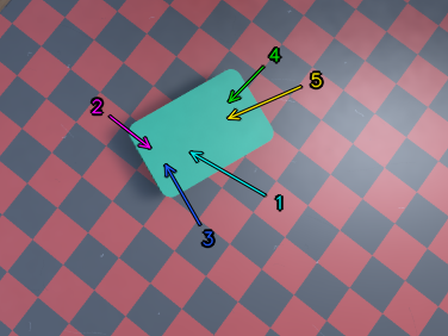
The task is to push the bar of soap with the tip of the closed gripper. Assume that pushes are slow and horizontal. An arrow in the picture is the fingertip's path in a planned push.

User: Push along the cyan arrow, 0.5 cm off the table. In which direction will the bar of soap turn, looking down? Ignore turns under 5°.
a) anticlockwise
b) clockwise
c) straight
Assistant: b
